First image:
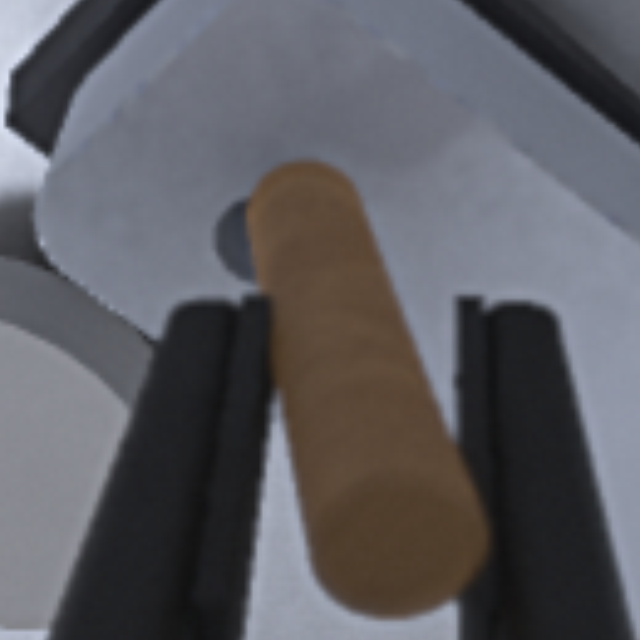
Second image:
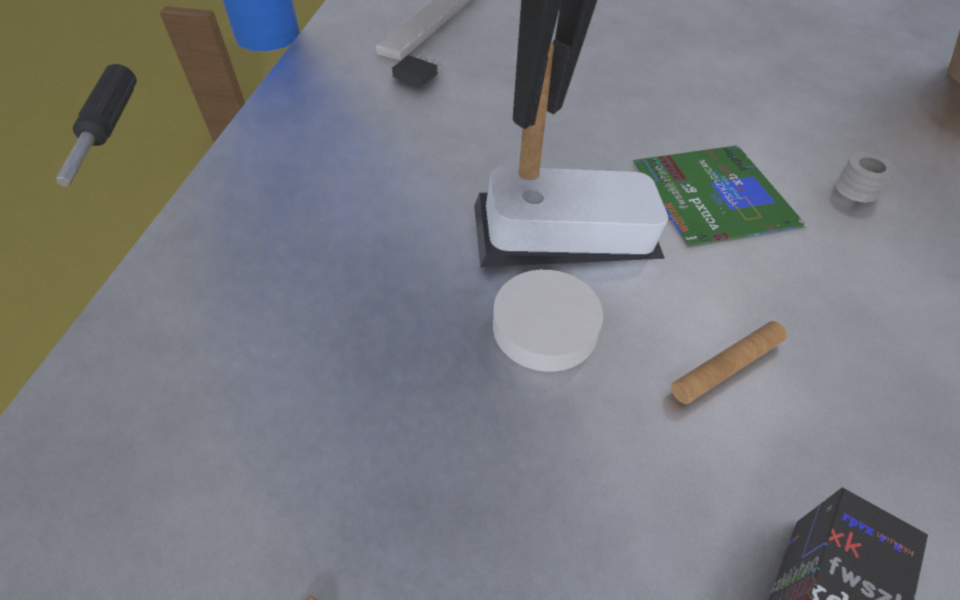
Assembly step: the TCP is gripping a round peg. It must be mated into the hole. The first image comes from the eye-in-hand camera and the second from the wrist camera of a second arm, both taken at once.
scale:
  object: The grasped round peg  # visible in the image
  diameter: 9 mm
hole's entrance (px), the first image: (270, 242)
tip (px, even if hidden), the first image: (304, 212)
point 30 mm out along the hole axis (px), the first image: (234, 483)
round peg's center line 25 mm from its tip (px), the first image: (338, 338)
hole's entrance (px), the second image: (532, 196)
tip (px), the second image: (528, 176)
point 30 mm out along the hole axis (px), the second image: (546, 136)
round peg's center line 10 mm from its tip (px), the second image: (530, 153)
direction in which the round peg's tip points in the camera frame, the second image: [-0.05, 0.83, 0.56]
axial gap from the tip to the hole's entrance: 5.2 mm
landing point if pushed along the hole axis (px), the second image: (526, 186)
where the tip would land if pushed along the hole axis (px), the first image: (308, 177)
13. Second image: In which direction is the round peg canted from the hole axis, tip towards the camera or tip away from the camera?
towards
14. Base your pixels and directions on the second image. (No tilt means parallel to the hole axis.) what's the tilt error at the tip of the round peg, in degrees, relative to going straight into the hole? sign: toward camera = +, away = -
+15°
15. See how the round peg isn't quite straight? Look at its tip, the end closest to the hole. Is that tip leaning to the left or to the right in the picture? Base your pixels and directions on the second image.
Right
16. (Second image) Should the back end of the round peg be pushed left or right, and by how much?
Right, 6°
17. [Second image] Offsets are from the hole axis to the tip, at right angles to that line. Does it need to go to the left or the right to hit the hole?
right
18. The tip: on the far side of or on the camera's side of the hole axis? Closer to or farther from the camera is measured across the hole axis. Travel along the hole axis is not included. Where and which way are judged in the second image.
far side
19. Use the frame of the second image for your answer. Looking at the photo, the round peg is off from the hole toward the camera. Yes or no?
No
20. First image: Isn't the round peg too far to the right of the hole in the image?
Yes
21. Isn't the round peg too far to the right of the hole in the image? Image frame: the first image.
Yes
